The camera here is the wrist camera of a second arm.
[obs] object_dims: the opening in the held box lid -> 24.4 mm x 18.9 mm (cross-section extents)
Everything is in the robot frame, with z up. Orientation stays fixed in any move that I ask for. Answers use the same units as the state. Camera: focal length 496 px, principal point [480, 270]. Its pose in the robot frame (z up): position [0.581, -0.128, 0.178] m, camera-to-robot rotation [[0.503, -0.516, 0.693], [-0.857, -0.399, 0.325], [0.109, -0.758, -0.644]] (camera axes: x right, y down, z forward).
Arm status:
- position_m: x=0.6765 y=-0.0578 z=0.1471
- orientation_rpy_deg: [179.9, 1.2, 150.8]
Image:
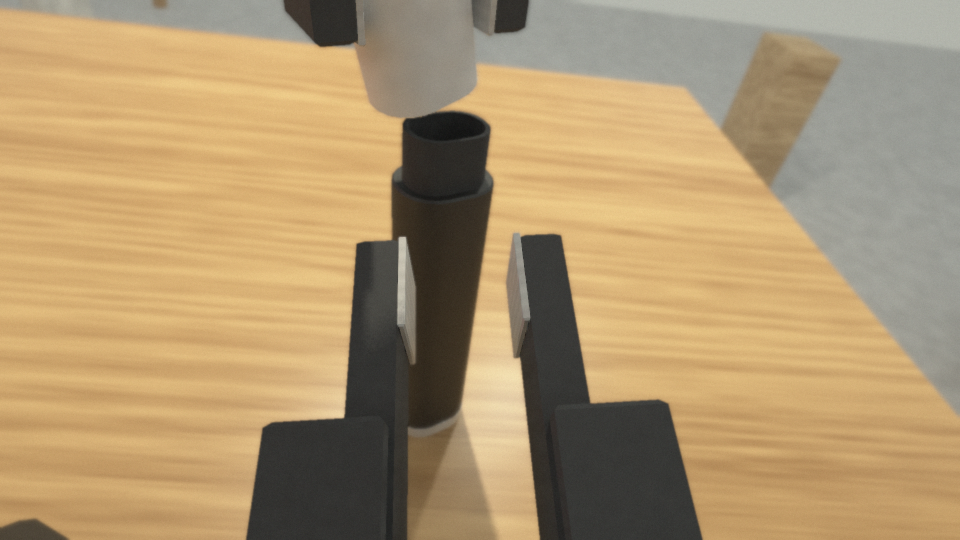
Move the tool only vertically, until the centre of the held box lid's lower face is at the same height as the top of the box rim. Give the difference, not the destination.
x=0.0000 y=0.0000 z=-0.0082
